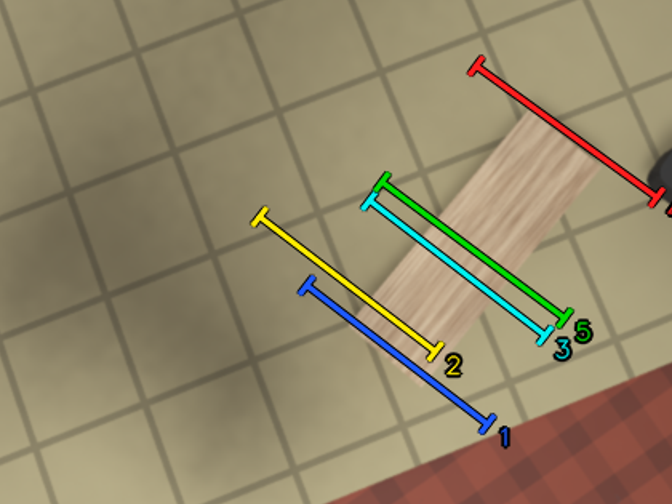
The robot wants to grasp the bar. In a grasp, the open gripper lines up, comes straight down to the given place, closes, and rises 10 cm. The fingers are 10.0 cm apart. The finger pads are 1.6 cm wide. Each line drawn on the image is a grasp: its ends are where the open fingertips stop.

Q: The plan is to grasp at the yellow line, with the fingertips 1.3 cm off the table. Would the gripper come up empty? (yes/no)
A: yes
